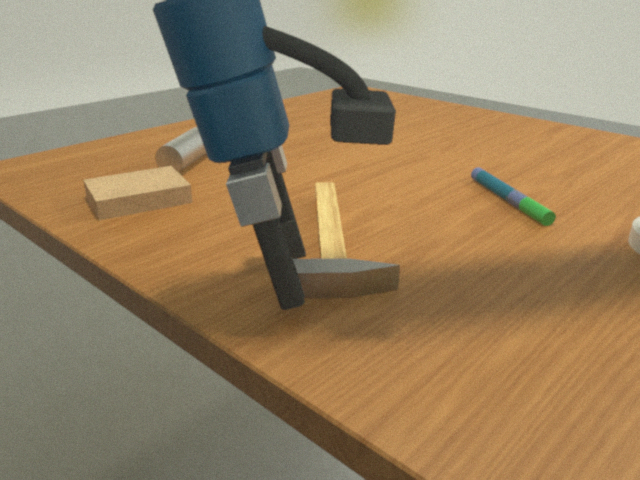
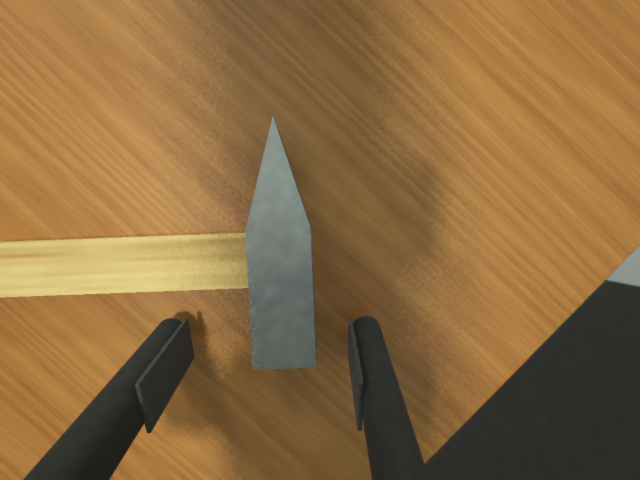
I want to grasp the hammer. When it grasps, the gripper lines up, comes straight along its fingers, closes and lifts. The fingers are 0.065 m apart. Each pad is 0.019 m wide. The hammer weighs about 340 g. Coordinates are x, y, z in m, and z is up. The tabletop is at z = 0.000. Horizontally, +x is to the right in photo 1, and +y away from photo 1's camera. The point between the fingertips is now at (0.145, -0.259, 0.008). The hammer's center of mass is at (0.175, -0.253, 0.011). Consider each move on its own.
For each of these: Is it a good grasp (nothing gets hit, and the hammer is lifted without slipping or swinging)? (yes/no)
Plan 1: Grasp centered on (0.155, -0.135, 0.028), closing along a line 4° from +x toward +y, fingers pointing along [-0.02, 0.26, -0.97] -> no
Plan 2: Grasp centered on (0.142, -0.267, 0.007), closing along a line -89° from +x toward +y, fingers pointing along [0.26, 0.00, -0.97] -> yes
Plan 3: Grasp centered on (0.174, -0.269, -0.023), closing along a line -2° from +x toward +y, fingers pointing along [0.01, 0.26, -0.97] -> no
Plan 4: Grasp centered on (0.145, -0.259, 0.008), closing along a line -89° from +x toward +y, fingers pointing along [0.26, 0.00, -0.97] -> yes
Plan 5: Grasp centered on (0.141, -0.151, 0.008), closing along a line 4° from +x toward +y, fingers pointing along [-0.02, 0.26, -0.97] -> no
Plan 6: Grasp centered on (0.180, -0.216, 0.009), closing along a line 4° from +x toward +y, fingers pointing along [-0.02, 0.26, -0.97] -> yes
